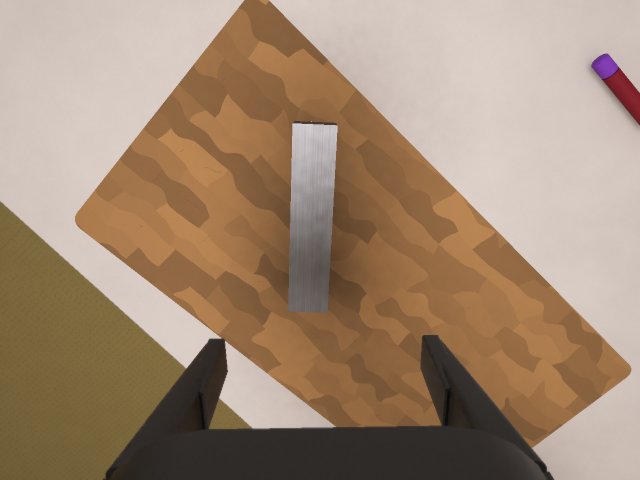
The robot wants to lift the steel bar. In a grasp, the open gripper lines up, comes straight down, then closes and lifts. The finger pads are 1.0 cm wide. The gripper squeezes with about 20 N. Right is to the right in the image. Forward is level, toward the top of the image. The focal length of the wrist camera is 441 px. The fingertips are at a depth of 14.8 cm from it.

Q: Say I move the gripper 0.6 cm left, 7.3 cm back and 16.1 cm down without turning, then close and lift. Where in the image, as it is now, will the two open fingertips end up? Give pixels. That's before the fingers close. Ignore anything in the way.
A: (268, 319) and (357, 318)

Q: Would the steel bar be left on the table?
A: Yes
